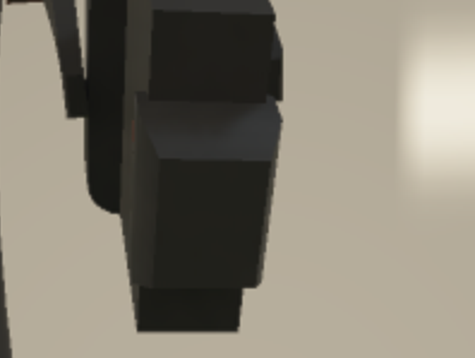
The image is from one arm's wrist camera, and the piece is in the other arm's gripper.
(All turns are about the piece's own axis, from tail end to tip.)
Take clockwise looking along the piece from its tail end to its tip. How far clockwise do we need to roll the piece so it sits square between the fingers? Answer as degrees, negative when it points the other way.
7

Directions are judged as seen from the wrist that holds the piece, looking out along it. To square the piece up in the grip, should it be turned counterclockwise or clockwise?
Clockwise

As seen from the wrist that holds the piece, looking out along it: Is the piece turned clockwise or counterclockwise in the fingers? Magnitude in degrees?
7° counterclockwise

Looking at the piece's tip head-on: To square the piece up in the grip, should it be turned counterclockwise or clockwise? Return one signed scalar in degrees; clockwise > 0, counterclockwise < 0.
-7
